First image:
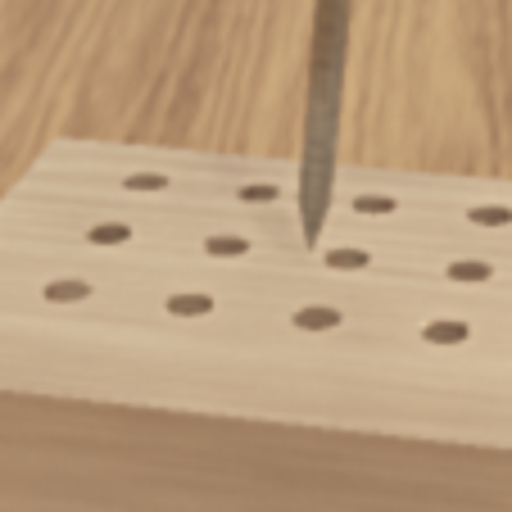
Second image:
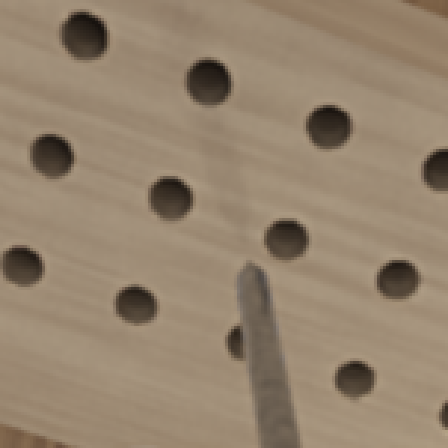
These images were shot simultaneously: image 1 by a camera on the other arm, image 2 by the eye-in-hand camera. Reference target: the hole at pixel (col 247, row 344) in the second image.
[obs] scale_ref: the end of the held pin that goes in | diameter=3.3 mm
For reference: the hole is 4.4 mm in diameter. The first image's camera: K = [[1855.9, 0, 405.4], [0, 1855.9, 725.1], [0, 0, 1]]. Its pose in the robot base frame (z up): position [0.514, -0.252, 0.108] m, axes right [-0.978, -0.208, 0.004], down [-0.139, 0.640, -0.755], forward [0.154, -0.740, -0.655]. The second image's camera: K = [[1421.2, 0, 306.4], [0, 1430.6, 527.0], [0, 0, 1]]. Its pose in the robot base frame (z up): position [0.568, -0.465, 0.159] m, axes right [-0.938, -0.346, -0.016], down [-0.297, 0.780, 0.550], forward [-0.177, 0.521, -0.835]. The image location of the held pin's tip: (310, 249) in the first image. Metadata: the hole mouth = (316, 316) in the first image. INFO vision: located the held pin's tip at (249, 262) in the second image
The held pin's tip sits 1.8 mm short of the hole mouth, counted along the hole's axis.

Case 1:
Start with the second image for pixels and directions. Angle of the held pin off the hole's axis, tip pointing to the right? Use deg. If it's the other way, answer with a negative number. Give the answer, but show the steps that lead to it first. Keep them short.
Tip at (249, 262)
30 mm back along its center line: (273, 406)
If it were straight, that would be at (231, 407)
The difference has a component of 42.0 px to the right
At about 12.2 px/mm, that's 42.0 / 12.2 = 3.4 mm
Its rear end leans asin(3.4 / 30) = 7° that way, so its tip points to the left
=> -7
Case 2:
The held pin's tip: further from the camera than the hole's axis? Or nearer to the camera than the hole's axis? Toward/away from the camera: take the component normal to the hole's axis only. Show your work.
The second image: tip at (249, 262), hole at (247, 344)
The first image: tip at (310, 249), hole at (316, 316)
Let g be the gap along the axis, d the offset away from the second image's camera, and s the offset to the right in the second image
s ≈ -0.8 mm
In the second image it looks -8.0 mm out along the axis: 0.44 g + 0.9 d + 0.01 s = -8.0
In the first image it looks 6.3 mm out along the axis: 0.88 g - 0.48 d - 0.02 s = 6.3
Solving: g = 1.8 mm, d = -9.8 mm
=> nearer
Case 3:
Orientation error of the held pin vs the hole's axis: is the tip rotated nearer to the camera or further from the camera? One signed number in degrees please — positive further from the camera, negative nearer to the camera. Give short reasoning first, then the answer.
If it were straight, the held pin would be seen about 23° from end-on
It's seen about 23° from end-on
Its rear end leans 23 - 23 = 0°
=> 0
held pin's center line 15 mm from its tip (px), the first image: (324, 95)
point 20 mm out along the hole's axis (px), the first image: (309, 105)
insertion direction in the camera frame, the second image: [0.02, -0.55, 0.83]
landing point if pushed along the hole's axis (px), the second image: (250, 255)
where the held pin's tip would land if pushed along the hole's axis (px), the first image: (310, 266)
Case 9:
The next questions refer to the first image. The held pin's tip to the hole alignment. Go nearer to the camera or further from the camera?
nearer
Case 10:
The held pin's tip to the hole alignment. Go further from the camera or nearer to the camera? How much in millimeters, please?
nearer, 9.9 mm
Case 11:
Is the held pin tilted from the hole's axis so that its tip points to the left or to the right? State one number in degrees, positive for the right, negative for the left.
-7
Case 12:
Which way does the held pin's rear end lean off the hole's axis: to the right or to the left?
right
